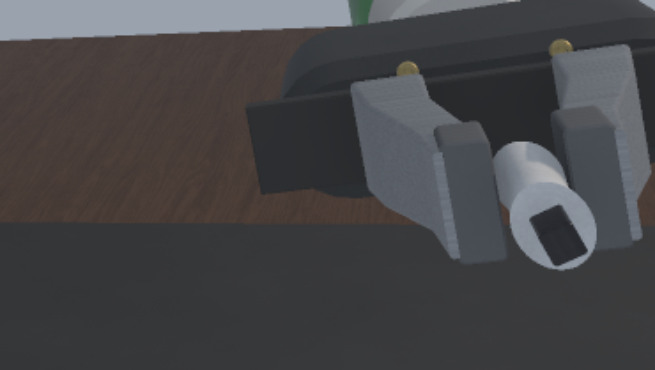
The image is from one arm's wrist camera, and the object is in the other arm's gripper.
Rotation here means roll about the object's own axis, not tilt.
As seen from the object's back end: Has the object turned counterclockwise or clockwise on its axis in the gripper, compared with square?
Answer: clockwise
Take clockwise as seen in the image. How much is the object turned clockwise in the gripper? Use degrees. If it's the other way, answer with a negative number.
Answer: -19
